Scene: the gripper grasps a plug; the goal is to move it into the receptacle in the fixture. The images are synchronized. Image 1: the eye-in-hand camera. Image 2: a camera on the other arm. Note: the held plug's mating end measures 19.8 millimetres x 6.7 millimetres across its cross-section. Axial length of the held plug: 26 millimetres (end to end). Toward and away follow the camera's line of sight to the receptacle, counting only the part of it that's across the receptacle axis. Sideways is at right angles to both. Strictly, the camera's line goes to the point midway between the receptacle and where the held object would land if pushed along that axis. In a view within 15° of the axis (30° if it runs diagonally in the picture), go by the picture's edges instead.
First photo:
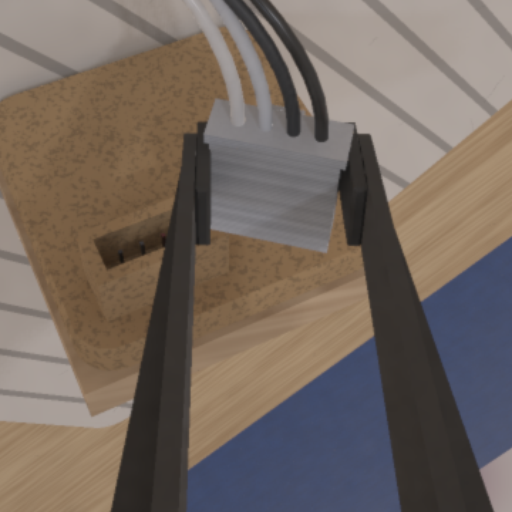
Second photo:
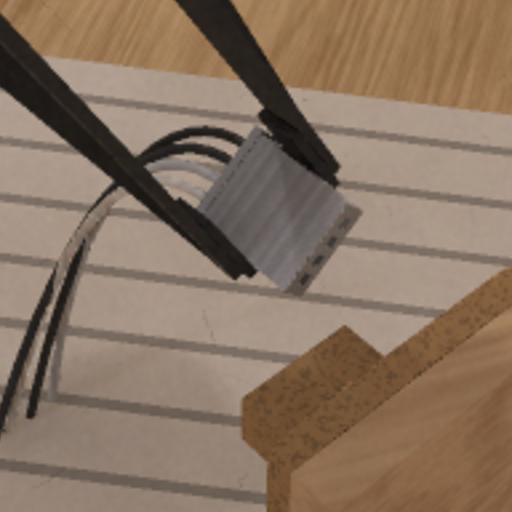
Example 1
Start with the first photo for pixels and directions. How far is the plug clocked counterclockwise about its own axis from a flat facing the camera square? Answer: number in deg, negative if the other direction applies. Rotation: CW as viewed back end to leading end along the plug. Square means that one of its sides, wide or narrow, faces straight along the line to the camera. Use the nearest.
-9
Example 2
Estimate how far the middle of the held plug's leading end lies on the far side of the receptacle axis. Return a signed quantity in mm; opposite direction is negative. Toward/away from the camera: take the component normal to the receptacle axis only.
-5.9
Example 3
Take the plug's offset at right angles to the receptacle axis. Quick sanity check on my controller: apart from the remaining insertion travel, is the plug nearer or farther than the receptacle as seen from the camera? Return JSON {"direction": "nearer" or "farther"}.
{"direction": "nearer"}
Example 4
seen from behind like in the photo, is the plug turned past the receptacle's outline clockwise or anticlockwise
clockwise
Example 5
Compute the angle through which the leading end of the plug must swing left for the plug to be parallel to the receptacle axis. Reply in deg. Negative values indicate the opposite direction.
0
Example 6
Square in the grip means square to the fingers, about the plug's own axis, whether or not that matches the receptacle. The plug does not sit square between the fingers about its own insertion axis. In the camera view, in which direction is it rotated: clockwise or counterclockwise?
Clockwise
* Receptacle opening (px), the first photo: (152, 234)
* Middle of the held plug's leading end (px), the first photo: (272, 225)
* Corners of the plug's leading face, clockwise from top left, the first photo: (220, 198), (333, 221), (326, 253), (210, 230)
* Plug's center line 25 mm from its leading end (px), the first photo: (279, 131)
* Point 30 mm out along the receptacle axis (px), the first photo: (139, 128)
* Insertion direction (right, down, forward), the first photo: [-0.01, 0.61, 0.79]
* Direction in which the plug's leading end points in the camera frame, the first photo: [-0.02, 0.61, 0.79]
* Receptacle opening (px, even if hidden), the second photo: (293, 381)
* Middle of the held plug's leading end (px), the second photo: (324, 251)
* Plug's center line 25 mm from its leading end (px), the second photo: (234, 177)
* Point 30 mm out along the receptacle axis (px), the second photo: (185, 288)
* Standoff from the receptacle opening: 10.5 mm
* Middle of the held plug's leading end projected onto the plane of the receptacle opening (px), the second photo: (364, 283)
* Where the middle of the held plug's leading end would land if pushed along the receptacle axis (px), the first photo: (270, 258)
